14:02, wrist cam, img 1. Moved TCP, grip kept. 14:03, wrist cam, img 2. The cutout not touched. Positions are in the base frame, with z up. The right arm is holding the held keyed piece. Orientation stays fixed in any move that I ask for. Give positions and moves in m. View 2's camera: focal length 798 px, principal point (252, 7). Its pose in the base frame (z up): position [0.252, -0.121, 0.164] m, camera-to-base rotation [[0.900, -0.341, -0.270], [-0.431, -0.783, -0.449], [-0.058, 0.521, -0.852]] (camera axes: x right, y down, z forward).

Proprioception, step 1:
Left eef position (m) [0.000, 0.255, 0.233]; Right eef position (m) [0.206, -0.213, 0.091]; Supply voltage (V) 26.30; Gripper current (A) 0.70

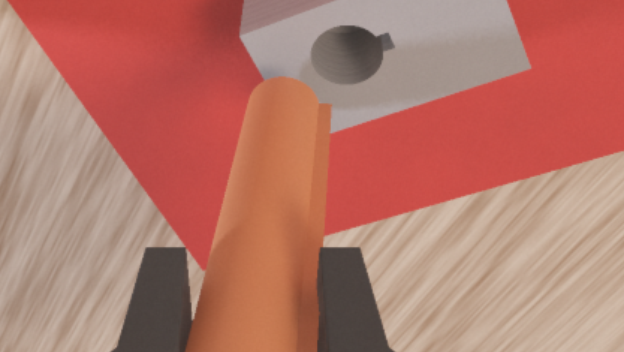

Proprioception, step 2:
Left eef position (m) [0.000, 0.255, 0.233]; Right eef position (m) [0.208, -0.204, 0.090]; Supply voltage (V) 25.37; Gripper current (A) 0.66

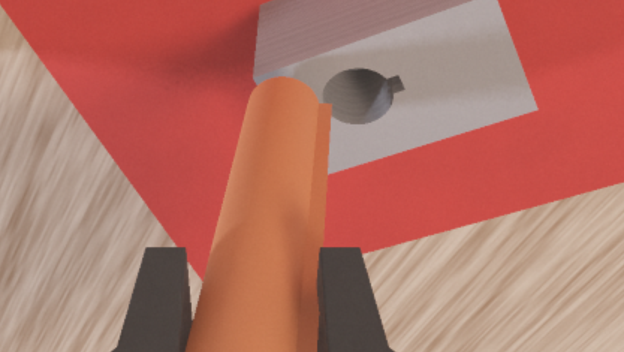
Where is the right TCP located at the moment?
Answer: [0.208, -0.204, 0.090]
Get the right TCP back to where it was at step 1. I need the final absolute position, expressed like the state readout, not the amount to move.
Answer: [0.206, -0.213, 0.091]
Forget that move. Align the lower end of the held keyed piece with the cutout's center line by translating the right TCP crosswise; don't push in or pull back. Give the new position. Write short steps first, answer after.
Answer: Now at [0.208, -0.204, 0.090]
Move by [0.013, -0.008, 0.000]
x: 0.208 + 0.013 = 0.221
y: -0.204 - 0.008 = -0.212
z: 0.090 + 0.000 = 0.090
Answer: [0.221, -0.212, 0.090]
